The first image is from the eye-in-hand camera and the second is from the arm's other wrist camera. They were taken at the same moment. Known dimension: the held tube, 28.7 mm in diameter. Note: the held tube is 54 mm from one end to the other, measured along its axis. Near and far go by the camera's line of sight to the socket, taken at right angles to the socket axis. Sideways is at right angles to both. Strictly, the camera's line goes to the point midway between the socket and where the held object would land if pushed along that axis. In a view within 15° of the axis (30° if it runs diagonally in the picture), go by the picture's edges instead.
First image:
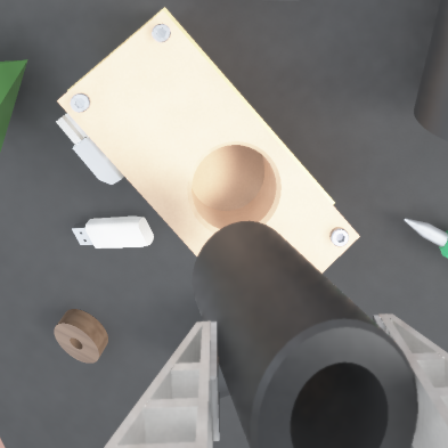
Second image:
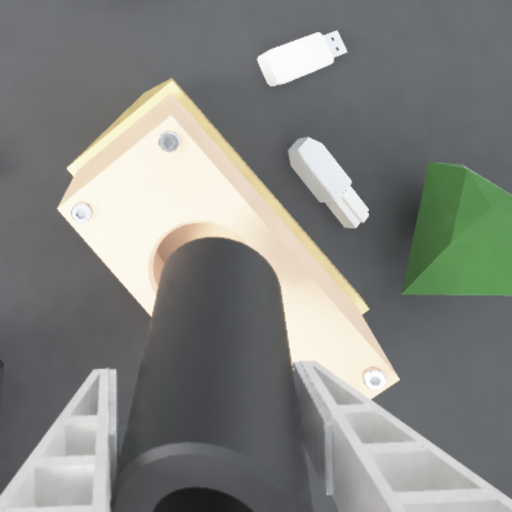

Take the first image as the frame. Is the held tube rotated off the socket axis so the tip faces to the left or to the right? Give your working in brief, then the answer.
Tip at (244, 275)
50 mm back along its center line: (328, 400)
If it were straight, that would be at (295, 427)
The difference has a component of 40.4 px to the right
At about 6.2 px/mm, that's 40.4 / 6.2 = 6.5 mm
Its back end leans asin(6.5 / 50) = 7° that way, so its tip points to the left
Final answer: Left

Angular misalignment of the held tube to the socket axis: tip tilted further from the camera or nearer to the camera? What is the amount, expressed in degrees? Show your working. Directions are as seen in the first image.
If it were straight, the held tube would be seen about 28° from end-on
It's seen about 27° from end-on
Its back end leans 28 - 27 = 1° nearer to the camera, so its tip points further from the camera
Final answer: Further, 1°

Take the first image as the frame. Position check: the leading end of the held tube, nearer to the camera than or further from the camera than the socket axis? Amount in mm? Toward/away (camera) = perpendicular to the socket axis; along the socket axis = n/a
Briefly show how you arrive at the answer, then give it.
The first image: tip at (244, 275), socket at (234, 189)
The second image: tip at (219, 292), socket at (201, 271)
Let g be the gap along the axis, d the offset away from the first image's camera, and s the offset to the right in the first image
s ≈ -6.8 mm
In the first image it looks 21.0 mm out along the axis: 0.32 g + 0.95 d + 0.06 s = 21.0
In the second image it looks 4.8 mm out along the axis: 0.49 g - 0.84 d + 0.22 s = 4.8
Solving: g = 32.6 mm, d = 11.5 mm
Final answer: Further, 11.5 mm

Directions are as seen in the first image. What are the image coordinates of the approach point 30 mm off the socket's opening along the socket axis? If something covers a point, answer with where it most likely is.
(250, 222)

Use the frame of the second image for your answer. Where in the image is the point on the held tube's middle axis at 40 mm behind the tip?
(213, 444)

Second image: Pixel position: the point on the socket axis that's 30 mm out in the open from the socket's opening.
(208, 336)

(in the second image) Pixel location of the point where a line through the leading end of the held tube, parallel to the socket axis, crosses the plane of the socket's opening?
(209, 230)

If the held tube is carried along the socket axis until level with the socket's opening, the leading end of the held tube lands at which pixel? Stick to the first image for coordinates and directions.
(228, 228)

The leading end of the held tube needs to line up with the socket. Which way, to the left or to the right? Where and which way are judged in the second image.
Left

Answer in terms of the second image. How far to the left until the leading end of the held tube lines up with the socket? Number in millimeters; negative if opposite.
+3.9
